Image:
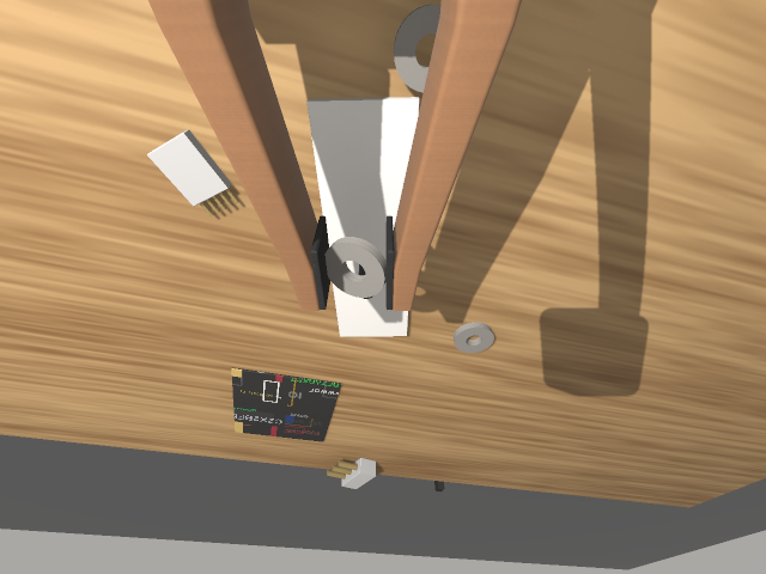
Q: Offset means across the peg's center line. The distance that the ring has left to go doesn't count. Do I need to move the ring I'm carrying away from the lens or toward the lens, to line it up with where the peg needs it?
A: I need to move it away from the lens.

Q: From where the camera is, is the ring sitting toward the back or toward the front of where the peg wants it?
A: front

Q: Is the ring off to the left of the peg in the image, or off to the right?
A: It's off to the left.

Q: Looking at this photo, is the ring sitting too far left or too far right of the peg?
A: It's sitting too far left.

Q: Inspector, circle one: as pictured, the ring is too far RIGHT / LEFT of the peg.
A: Left

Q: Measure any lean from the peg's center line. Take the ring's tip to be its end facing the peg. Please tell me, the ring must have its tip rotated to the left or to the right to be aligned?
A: To the left.
